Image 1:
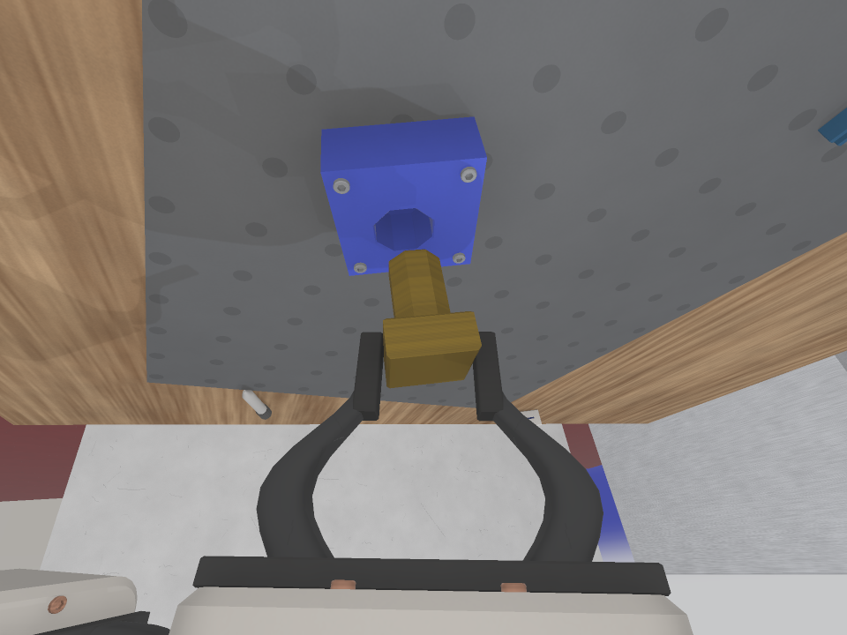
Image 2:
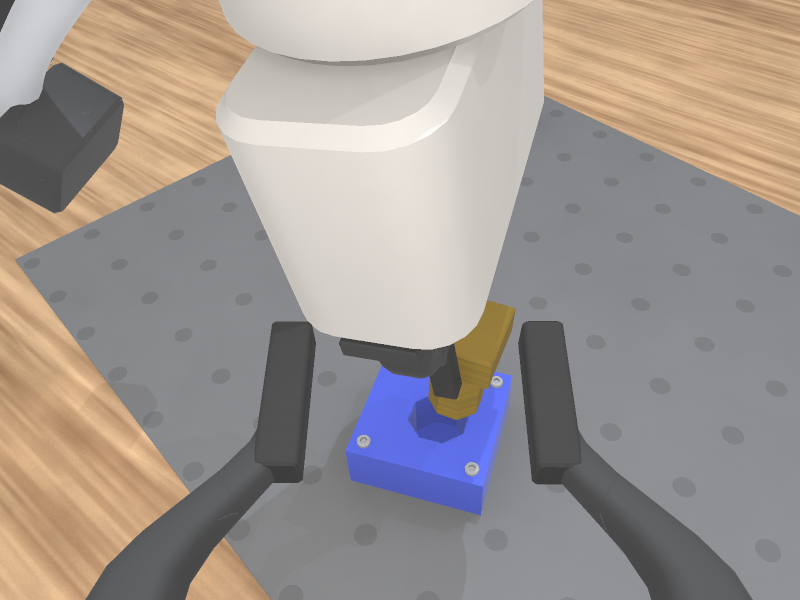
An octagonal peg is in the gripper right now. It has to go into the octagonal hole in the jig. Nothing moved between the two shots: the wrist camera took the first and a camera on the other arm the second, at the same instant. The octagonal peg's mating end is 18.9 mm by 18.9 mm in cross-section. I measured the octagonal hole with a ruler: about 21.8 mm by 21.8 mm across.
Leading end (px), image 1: [413, 264]
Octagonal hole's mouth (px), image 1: [404, 231]
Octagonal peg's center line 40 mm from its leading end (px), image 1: [429, 362]
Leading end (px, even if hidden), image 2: [455, 399]
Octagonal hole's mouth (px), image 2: [438, 416]
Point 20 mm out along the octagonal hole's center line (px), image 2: [438, 385]
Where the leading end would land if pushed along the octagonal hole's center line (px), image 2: [454, 415]
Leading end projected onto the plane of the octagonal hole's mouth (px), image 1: [410, 242]

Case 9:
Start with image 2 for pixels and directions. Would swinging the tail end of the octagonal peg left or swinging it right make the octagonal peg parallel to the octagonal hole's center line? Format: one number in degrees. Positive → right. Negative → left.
-3

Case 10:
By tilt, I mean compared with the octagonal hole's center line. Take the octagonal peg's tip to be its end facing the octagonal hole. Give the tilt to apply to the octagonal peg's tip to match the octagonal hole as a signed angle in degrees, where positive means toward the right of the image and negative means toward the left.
+3°

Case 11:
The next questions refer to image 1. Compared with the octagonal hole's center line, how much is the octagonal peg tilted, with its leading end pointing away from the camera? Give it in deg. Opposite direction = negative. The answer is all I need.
-3

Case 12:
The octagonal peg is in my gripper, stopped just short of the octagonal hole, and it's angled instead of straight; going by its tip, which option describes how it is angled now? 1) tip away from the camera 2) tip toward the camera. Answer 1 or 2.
2
